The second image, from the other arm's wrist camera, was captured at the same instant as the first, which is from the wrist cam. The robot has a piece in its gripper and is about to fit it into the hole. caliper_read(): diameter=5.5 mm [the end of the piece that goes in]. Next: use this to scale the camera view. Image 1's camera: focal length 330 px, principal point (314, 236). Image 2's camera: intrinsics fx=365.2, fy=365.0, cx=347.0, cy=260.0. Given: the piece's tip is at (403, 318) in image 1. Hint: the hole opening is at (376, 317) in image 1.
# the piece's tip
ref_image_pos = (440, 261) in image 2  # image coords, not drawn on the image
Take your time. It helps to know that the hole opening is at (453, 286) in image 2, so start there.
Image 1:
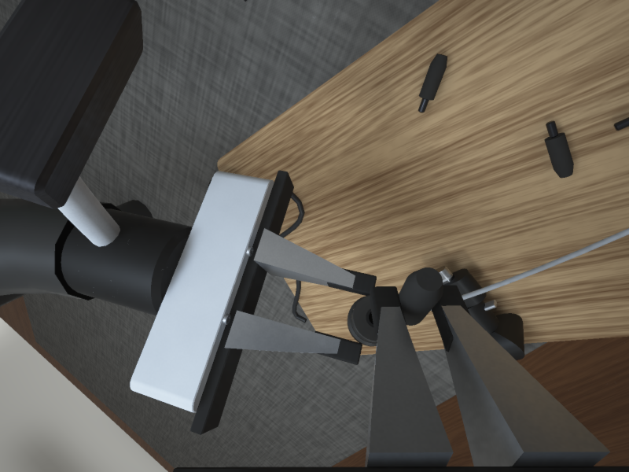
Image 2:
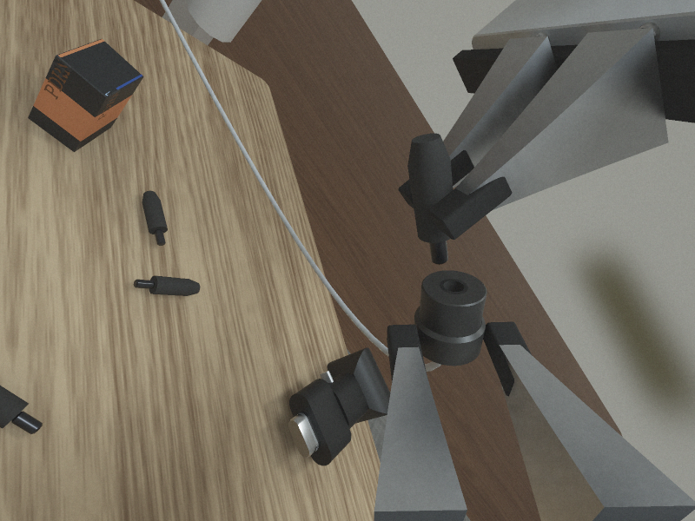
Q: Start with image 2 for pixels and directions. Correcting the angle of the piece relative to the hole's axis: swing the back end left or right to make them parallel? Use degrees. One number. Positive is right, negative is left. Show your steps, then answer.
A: Leading end at (440, 261)
30 mm back along its center line: (430, 176)
If it were straight, that would be at (449, 172)
The difference has a component of 18.5 px left
At about 3.52 px/mm, that's 18.5 / 3.52 = 5.3 mm
Its back end leans asin(5.3 / 30) = 10° that way, so its leading end points right
Answer: 10

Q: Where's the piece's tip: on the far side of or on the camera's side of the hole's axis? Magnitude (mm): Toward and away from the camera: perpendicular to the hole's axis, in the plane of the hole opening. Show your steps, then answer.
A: Leading end at (440, 261), hole at (453, 286)
Gap along the axis ≈ 3.0 mm
Pushed straight in, it lands at (439, 268)
Its miss has a component of 15.5 px away from the camera
Scale that way ≈ 1.64 px/mm
Offset = 15.5 / 1.64 = 9.5 mm
Answer: Far side, 9.5 mm

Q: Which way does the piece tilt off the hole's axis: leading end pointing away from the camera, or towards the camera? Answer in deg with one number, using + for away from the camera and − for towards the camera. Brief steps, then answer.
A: Leading end at (440, 261)
30 mm back along its center line: (430, 176)
If it were straight, that would be at (449, 172)
The difference has a component of 2.9 px towards the camera
At about 1.06 px/mm, that's 2.9 / 1.06 = 2.7 mm
Its back end leans asin(2.7 / 30) = 5° that way, so its leading end points away from the camera
Answer: 5

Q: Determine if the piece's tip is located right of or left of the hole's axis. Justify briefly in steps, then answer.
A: Leading end at (440, 261), hole at (453, 286)
Gap along the axis ≈ 3.0 mm
Pushed straight in, it lands at (439, 268)
Its miss has a component of 16.6 px left
Scale that way ≈ 3.19 px/mm
Offset = 16.6 / 3.19 = 5.2 mm
Answer: Left

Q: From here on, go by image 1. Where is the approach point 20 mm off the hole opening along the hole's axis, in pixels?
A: (382, 312)

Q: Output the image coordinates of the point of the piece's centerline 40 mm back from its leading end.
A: (428, 280)

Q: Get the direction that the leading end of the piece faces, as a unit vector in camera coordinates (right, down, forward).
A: [0.04, 0.50, 0.86]

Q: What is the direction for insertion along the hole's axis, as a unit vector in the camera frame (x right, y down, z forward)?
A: [0.06, 0.32, 0.94]

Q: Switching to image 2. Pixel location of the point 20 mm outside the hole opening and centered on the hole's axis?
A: (461, 228)

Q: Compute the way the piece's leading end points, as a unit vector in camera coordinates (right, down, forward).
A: [0.23, 0.82, 0.52]

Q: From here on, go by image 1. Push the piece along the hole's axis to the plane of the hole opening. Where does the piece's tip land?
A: (402, 318)
